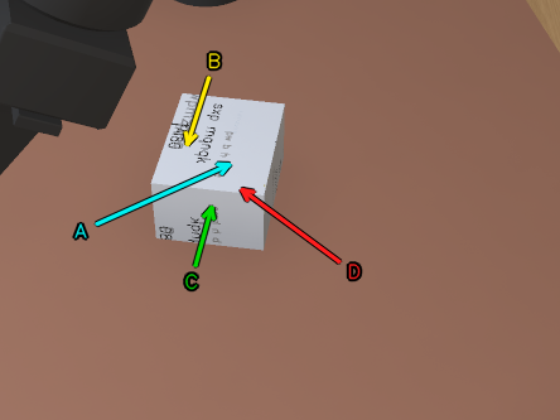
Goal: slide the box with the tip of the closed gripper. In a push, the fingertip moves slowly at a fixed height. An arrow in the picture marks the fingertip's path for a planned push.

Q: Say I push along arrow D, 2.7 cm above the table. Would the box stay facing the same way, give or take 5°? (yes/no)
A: no
